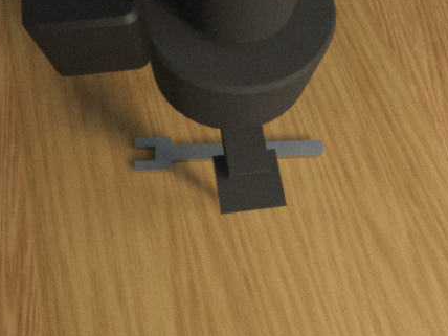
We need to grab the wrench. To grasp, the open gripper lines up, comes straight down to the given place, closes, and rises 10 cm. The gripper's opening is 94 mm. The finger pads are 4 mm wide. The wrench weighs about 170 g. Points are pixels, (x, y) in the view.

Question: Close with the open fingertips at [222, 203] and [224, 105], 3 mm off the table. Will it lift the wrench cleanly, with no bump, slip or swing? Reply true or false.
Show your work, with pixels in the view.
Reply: Way in: clear.
The fingers overlap it by 5 mm from their tips.
Width at the pads: 13 mm
Once gripped, the pads press on it head-on.
Weight: about 170 g
Center of mass: [220, 152], 3 mm horizontally from the middle of where it's gripped
The pads can hold that.
Answer: true
